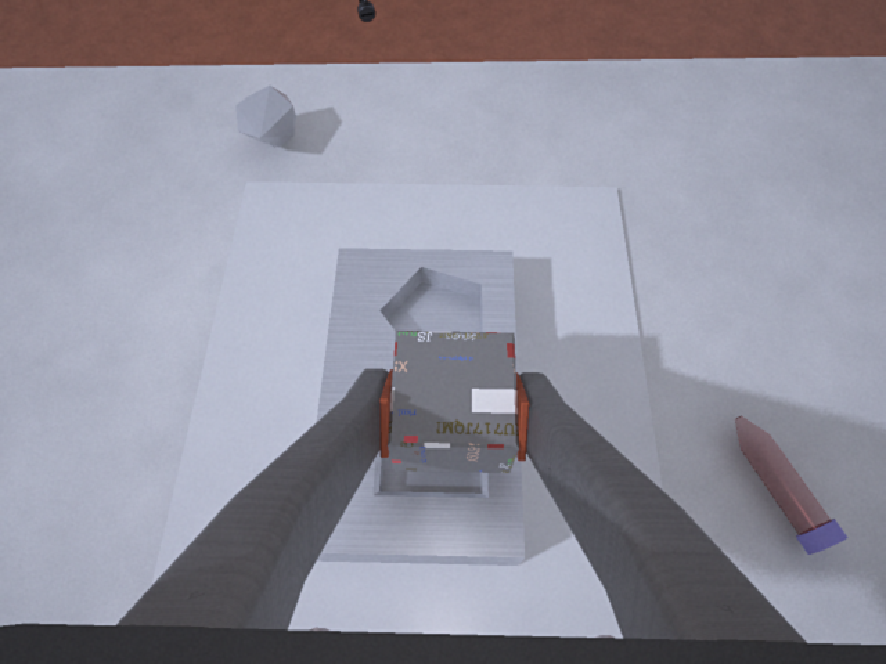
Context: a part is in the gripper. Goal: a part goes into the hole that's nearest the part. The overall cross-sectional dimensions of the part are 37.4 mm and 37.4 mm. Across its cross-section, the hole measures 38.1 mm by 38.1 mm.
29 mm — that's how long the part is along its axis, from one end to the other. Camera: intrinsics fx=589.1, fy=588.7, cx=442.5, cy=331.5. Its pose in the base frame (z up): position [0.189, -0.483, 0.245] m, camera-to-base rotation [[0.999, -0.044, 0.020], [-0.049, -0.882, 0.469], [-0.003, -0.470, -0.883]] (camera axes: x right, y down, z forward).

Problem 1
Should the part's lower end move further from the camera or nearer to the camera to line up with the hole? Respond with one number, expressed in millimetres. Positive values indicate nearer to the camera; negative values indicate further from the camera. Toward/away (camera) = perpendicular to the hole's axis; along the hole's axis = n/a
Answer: -0.4
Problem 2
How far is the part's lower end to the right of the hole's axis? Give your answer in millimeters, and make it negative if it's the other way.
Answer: 7.6
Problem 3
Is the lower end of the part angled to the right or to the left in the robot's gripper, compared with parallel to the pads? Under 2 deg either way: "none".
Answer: none
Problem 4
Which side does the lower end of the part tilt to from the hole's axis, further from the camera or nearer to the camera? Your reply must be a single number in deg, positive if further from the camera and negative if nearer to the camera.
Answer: 0
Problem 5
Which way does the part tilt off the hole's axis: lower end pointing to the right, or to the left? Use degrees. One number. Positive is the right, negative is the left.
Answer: 0
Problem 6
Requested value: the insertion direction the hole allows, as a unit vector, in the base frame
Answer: [0.00, 0.00, -1.00]
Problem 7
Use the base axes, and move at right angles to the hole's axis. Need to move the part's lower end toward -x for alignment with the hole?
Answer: yes
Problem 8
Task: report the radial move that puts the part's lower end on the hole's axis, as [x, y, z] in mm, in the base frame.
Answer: [-7.5, 0.7, 0.0]
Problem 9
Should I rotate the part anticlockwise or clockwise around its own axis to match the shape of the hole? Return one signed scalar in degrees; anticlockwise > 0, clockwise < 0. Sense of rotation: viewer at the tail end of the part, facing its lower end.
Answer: 0
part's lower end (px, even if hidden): [453, 418]
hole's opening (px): [432, 440]
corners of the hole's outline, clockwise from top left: [385, 393], [481, 395], [482, 492], [378, 490]
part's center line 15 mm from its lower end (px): [453, 402]
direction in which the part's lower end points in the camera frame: [0.00, 0.47, 0.88]
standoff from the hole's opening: 25.9 mm
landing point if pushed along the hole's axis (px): [452, 441]
